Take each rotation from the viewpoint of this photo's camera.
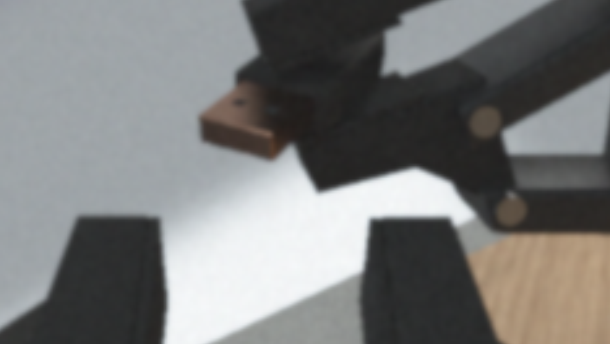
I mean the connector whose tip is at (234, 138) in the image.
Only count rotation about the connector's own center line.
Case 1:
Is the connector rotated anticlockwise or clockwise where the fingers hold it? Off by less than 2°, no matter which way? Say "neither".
clockwise
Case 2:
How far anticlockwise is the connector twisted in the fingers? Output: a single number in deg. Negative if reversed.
-19
